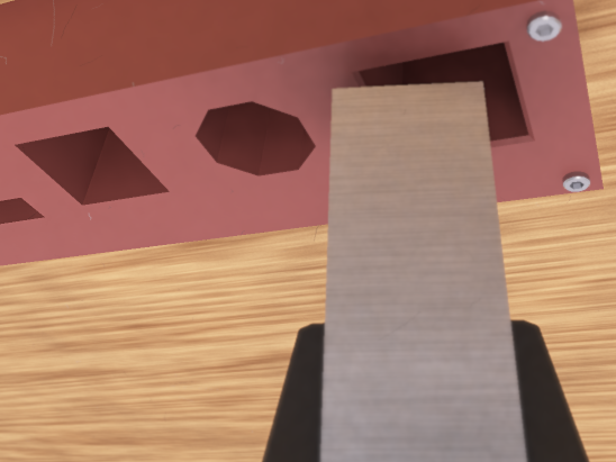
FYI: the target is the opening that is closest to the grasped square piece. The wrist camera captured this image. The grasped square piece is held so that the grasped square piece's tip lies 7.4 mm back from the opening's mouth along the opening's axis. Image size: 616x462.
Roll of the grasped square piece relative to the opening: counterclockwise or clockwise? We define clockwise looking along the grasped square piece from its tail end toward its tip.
Clockwise
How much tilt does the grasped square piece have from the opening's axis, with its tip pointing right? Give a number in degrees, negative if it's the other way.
-3
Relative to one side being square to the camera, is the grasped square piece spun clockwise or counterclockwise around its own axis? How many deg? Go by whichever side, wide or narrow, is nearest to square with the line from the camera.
0°
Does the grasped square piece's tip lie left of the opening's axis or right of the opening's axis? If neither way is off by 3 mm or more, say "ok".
Left
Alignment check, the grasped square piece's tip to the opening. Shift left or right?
Right
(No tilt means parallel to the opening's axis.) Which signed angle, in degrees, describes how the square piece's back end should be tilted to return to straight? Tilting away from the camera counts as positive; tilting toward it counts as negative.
-5°
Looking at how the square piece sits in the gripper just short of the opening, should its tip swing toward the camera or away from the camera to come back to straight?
Its tip should swing 5° away from the camera.
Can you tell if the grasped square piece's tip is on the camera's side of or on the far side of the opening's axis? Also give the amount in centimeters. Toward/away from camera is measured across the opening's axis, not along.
Camera's side, 0.3 cm
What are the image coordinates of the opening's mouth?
(446, 107)
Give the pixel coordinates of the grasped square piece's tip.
(408, 127)
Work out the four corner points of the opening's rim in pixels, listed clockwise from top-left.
(357, 74), (504, 45), (529, 138), (399, 158)
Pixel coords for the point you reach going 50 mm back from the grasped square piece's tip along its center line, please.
(419, 388)
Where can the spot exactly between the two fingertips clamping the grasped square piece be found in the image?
(417, 334)
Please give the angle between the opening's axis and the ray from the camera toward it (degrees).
49°
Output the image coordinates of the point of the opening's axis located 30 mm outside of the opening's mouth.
(448, 235)
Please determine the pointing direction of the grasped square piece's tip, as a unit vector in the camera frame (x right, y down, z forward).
[0.02, -0.83, 0.56]
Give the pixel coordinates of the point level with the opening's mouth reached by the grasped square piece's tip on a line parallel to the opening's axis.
(409, 99)
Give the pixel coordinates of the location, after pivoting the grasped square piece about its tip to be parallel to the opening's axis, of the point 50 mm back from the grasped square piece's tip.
(401, 380)
